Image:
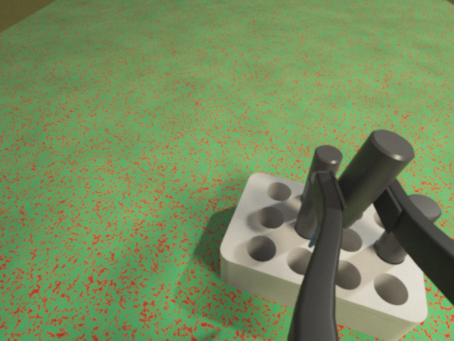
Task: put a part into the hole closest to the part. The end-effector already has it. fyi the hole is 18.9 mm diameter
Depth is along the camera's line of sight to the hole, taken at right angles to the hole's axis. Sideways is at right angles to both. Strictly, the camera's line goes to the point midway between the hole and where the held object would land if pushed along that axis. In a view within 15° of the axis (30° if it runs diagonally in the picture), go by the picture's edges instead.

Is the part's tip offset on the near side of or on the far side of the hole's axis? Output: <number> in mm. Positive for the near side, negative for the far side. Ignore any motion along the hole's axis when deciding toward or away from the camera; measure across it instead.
+2.9
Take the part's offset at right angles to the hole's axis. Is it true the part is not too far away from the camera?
Yes
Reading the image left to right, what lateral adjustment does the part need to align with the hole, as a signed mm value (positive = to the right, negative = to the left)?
-1.3 mm
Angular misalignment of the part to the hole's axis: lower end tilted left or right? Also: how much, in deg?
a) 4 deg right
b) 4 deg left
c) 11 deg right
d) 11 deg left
d
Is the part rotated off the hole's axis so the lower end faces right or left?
left
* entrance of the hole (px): [301, 260]
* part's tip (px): [309, 246]
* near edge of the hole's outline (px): [296, 273]
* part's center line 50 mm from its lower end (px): [356, 188]
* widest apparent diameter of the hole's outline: 33 px
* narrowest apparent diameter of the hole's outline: 26 px
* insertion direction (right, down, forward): [-0.01, 0.71, 0.70]
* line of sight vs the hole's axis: 32 deg
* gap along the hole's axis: 21.8 mm
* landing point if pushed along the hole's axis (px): [302, 265]
